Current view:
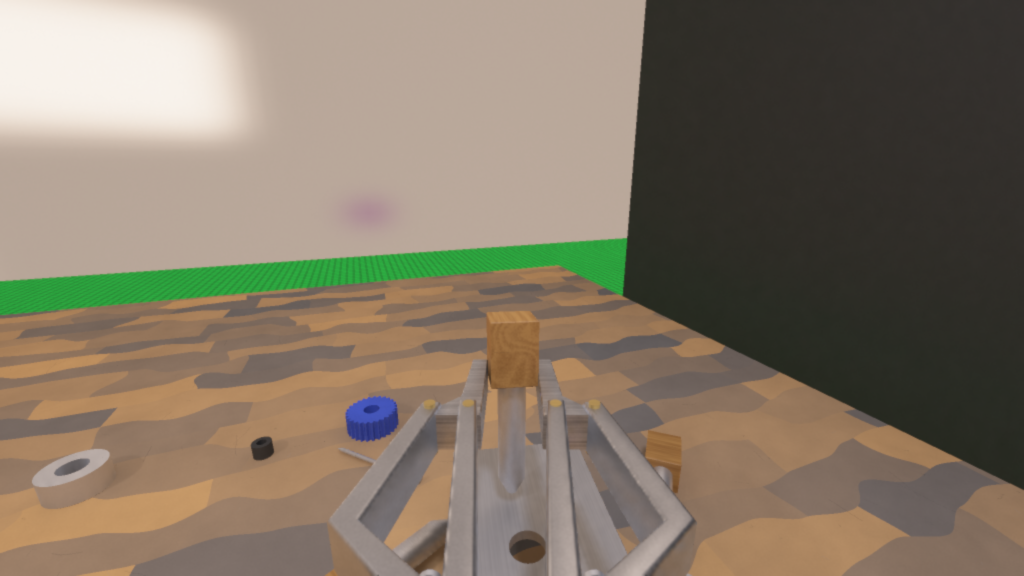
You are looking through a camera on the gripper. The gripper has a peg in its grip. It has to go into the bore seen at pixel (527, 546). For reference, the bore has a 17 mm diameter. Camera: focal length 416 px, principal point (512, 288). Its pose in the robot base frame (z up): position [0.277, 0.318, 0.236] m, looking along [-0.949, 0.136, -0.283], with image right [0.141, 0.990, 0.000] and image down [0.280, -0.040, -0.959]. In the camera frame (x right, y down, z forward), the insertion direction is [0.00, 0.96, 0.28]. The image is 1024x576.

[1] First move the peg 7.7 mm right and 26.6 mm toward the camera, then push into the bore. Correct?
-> No. Tilt the peg's top 7° toward the camera, pivoting on its tip. Then make that move, and guide it straight in.
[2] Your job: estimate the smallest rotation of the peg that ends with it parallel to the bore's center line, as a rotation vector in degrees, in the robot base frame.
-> [1, 7, 0]
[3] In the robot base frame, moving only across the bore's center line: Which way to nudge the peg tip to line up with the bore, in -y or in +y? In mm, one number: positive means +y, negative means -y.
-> 3.3
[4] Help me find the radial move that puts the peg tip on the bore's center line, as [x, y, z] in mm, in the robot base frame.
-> [27.5, 3.3, 0.0]
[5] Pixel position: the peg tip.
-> (511, 490)
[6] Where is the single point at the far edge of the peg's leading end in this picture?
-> (511, 486)
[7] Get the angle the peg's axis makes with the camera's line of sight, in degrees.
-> 55
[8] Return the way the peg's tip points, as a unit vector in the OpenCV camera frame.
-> [0.00, 0.99, 0.16]
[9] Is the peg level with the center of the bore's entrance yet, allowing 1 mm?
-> No
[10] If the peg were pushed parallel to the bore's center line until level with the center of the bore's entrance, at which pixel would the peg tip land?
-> (511, 500)
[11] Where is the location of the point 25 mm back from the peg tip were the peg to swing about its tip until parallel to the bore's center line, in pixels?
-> (511, 448)
